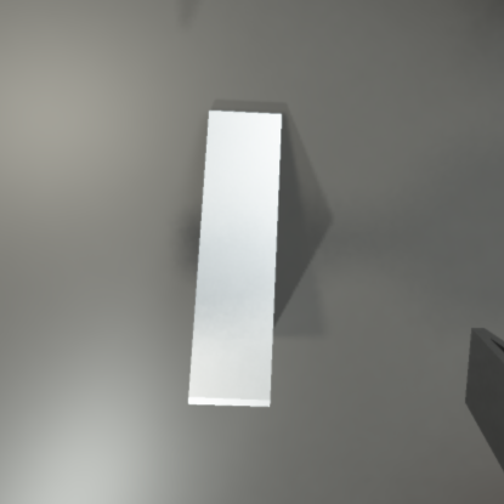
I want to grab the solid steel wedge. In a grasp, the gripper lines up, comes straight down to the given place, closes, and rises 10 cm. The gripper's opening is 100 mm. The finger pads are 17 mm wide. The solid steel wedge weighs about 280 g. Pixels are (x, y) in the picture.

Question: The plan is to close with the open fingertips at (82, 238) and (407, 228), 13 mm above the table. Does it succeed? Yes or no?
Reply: Yes
